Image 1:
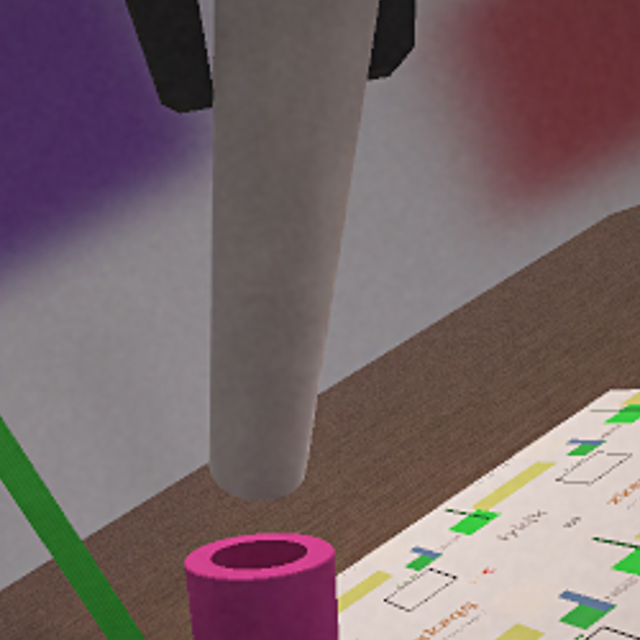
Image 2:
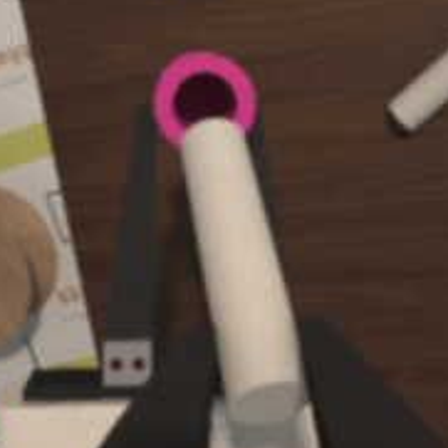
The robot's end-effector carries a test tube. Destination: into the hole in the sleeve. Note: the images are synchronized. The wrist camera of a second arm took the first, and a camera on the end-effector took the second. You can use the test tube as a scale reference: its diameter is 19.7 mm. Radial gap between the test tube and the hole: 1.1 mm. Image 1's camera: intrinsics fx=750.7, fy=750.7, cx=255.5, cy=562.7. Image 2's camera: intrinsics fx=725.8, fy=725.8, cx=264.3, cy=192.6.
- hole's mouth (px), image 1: (259, 553)
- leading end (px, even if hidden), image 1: (257, 468)
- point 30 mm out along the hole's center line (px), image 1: (247, 418)
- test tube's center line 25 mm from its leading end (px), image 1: (265, 368)
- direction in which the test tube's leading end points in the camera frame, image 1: [-0.06, 0.61, 0.79]
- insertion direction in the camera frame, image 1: [0.08, 0.95, 0.30]
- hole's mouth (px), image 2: (205, 105)
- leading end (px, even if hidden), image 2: (212, 141)
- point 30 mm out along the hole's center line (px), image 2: (210, 114)
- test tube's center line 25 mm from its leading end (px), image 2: (225, 200)
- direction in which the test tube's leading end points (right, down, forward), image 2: [-0.20, -0.73, 0.66]
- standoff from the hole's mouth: 20.9 mm
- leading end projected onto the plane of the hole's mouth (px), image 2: (208, 132)
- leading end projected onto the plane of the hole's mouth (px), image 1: (265, 565)

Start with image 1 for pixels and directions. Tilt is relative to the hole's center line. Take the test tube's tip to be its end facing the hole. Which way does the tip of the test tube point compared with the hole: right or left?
Left

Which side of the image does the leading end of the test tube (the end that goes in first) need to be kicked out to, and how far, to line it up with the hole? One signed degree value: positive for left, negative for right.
-7°

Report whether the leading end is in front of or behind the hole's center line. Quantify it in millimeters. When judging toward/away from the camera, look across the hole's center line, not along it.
9.2 mm in front

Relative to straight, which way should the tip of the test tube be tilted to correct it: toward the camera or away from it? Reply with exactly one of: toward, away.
toward

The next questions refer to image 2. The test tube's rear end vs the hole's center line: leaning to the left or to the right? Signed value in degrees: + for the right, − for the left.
5
